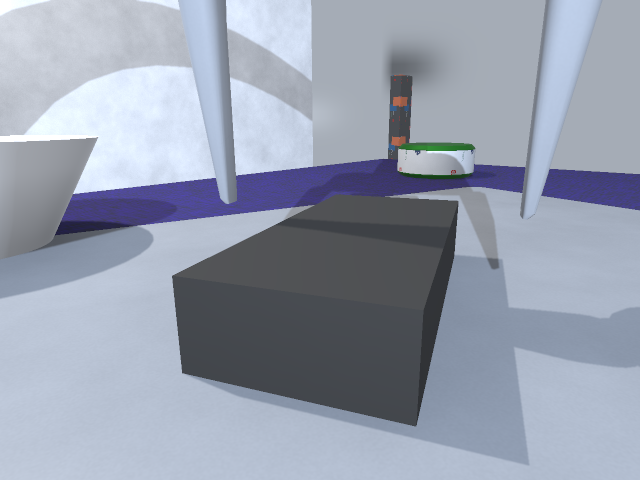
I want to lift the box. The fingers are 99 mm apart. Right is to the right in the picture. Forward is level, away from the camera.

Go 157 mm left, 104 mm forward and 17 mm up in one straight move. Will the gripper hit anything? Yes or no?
Yes
